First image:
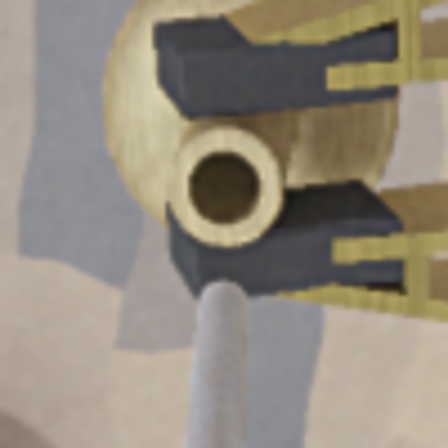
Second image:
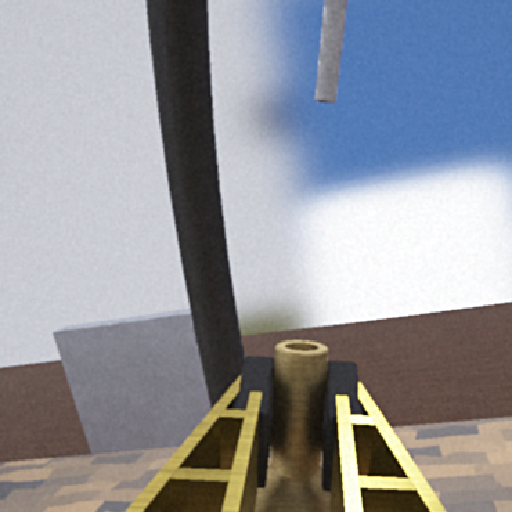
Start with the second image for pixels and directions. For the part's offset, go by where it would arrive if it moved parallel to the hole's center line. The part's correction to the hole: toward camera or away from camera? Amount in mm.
Away from camera, 4 mm.

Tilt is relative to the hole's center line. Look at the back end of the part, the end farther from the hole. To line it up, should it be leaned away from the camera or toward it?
Away

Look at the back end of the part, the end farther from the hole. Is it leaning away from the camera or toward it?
Toward it

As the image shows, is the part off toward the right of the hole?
Yes

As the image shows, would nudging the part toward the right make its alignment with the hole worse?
Yes

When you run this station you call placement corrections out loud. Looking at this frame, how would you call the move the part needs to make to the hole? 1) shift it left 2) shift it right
1

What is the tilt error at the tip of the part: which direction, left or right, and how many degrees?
Left, 2.8°

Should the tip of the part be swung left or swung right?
It should be swung right.
